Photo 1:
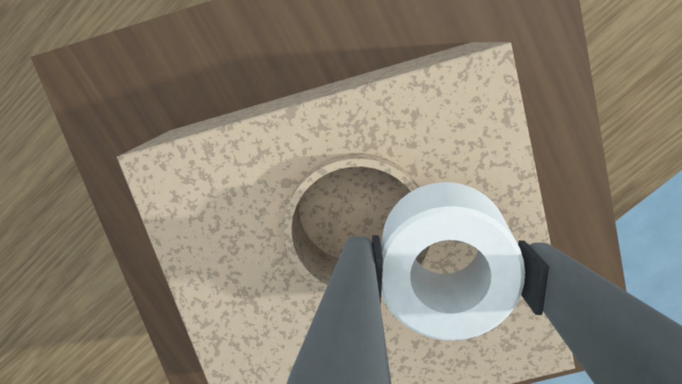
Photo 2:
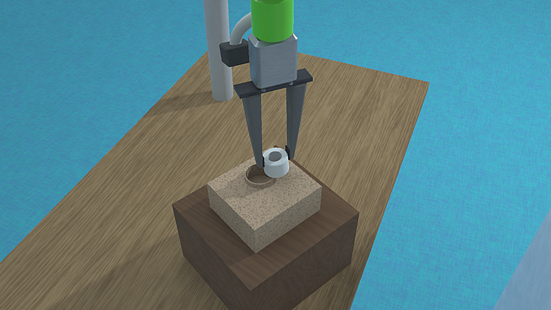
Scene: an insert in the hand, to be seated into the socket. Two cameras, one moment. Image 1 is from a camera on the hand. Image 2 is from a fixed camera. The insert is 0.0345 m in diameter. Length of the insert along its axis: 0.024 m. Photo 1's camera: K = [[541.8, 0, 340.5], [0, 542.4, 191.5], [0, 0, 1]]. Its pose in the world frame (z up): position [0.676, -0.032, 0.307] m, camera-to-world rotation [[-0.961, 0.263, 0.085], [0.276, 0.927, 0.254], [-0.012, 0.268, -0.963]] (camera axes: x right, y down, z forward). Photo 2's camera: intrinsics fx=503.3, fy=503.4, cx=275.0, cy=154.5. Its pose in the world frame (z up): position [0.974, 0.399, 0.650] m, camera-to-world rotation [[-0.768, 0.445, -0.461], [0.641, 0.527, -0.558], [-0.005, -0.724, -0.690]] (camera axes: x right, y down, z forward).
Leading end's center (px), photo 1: (444, 242)
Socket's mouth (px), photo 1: (357, 231)
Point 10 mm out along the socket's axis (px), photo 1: (358, 244)
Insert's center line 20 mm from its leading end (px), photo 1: (449, 271)
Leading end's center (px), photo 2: (276, 168)
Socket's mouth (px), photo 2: (259, 173)
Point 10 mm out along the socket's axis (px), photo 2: (259, 168)
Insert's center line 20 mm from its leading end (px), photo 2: (275, 158)
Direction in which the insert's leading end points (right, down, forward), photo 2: [0.11, 0.69, 0.72]
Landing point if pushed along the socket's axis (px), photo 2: (276, 169)
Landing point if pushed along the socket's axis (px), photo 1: (443, 239)

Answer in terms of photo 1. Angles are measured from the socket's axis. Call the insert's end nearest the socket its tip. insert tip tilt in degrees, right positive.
6

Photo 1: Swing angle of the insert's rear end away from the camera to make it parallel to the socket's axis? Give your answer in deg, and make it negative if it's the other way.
2

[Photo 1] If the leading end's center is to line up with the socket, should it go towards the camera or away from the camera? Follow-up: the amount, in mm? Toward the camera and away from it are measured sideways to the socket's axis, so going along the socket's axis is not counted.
Towards, 8.9 mm

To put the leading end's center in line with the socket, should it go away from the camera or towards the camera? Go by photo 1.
Towards

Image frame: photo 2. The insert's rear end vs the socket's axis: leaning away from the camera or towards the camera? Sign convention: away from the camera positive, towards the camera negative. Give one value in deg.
-2

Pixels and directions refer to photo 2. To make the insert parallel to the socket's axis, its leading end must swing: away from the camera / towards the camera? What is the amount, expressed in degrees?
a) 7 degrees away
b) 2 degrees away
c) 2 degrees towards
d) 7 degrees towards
c
